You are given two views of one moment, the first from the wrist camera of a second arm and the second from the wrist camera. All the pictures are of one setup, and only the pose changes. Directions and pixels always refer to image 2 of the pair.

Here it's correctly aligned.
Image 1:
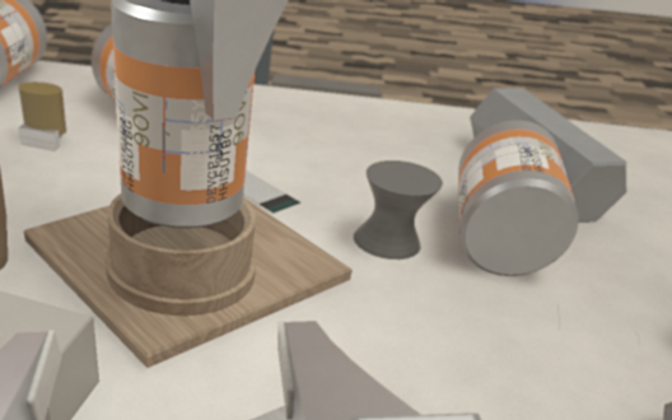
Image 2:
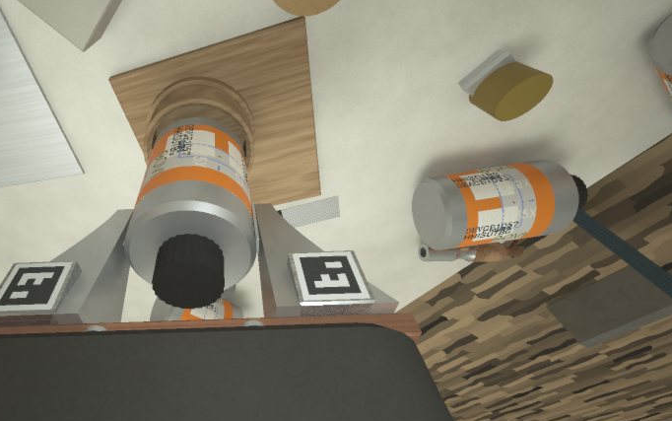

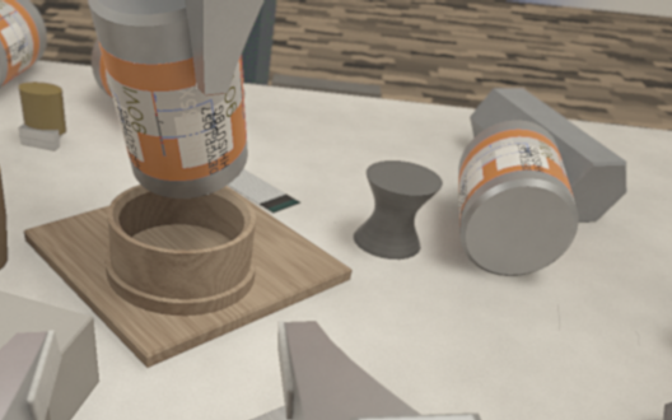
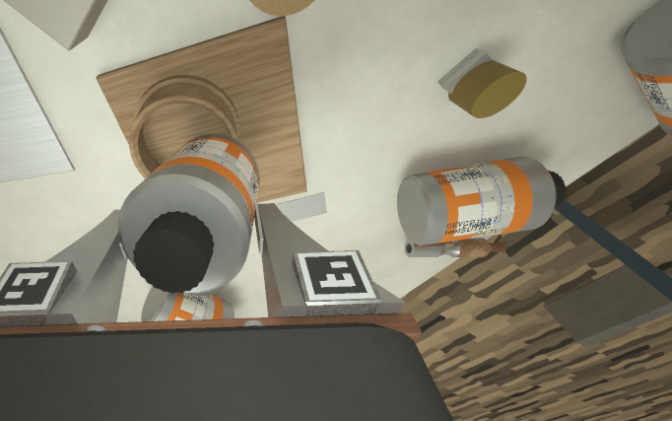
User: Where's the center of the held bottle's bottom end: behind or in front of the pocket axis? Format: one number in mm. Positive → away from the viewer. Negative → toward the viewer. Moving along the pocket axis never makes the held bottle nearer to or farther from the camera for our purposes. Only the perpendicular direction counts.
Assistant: 6.6
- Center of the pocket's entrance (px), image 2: [184, 151]
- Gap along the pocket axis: 11.4 mm

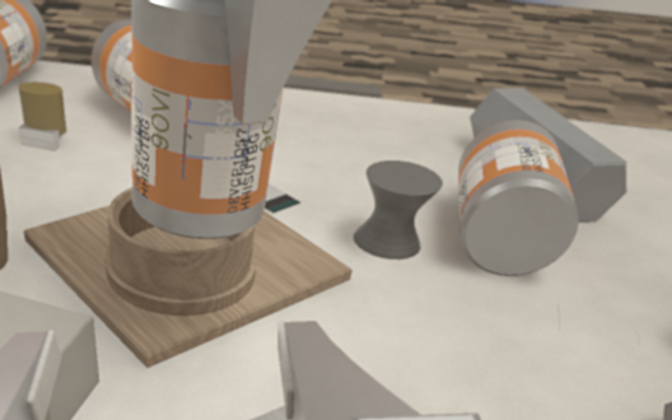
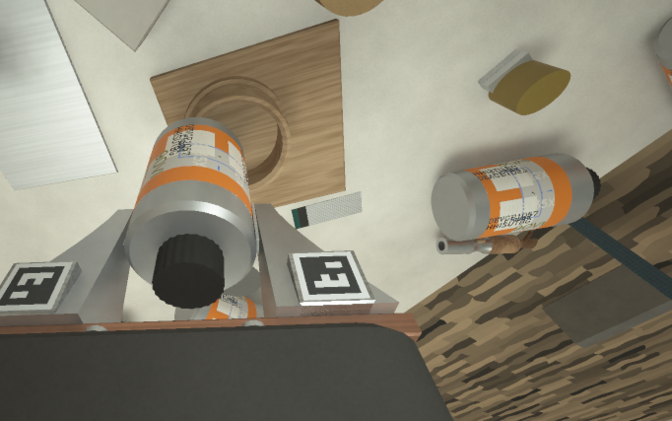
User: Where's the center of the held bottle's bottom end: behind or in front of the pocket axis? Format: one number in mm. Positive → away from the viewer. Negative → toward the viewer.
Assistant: -2.3
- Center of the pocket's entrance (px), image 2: [237, 150]
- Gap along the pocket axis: 12.7 mm

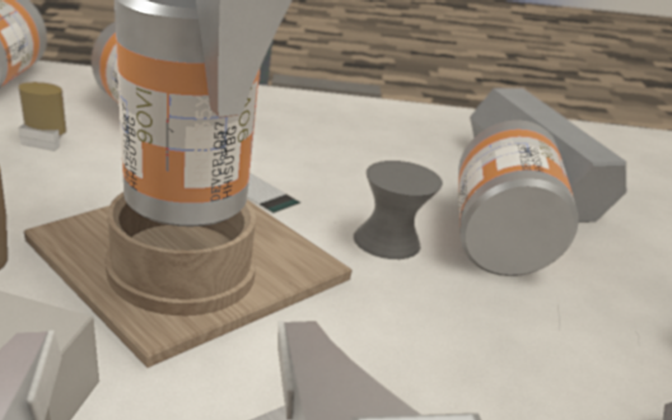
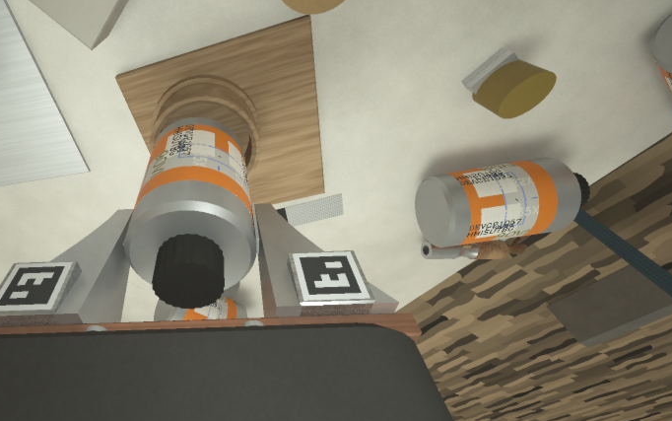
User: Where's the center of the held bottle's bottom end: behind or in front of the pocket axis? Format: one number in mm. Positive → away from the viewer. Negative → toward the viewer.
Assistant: 0.5
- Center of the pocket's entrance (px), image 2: [205, 152]
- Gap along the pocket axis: 7.2 mm
